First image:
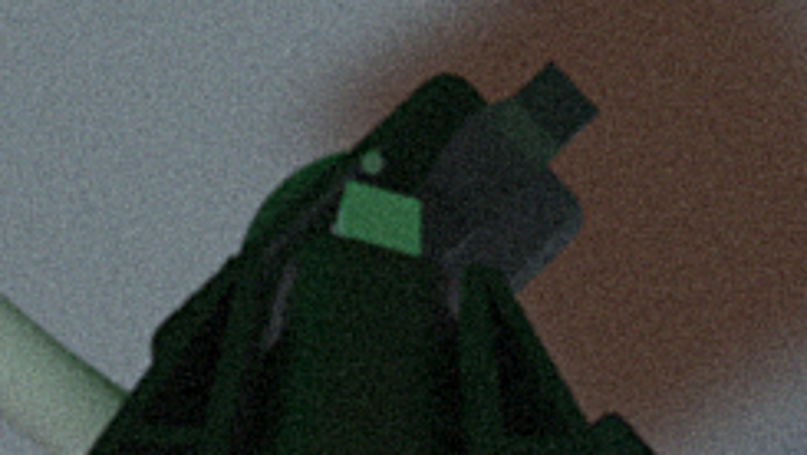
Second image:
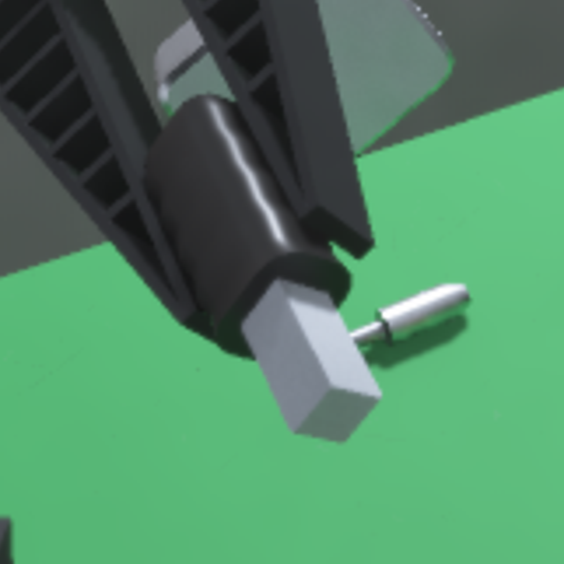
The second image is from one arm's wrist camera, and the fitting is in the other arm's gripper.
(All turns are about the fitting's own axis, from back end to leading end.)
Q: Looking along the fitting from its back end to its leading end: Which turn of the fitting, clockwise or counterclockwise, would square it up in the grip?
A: counterclockwise
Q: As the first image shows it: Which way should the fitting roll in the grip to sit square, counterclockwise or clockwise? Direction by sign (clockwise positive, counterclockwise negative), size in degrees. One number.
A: -14
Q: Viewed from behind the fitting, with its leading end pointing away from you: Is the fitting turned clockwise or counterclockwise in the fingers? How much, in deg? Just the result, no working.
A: clockwise, 14°
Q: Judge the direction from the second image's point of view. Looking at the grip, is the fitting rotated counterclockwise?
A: yes
